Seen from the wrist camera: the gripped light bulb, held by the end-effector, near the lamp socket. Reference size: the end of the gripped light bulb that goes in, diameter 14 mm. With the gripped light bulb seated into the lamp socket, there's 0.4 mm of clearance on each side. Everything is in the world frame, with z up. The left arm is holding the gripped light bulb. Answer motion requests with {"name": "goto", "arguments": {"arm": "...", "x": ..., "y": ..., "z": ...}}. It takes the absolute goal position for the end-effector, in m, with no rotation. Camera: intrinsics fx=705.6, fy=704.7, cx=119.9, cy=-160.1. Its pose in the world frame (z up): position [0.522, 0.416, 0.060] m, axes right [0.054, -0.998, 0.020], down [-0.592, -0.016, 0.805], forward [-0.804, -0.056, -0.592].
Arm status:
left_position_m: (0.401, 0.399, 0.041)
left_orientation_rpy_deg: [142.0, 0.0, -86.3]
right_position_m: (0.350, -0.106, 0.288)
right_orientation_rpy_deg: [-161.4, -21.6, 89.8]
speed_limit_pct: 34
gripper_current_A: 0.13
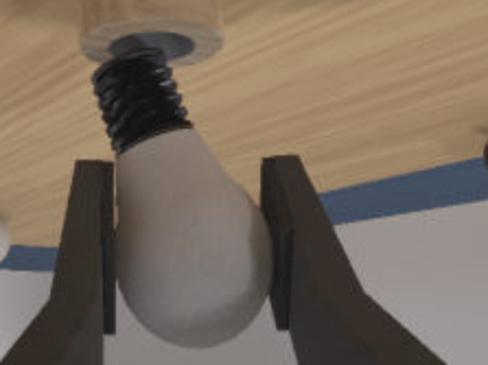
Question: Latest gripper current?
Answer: 0.13 A
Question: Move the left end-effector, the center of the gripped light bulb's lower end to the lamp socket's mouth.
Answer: {"name": "goto", "arguments": {"arm": "left", "x": 0.404, "y": 0.395, "z": 0.039}}
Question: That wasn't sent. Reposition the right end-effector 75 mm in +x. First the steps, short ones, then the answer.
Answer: Now at (0.350, -0.106, 0.288)
Move by (0.075, 0.000, 0.000)
x: 0.350 + 0.075 = 0.425
y: -0.106 + 0.000 = -0.106
z: 0.288 + 0.000 = 0.288
Final answer: {"name": "goto", "arguments": {"arm": "right", "x": 0.425, "y": -0.106, "z": 0.288}}
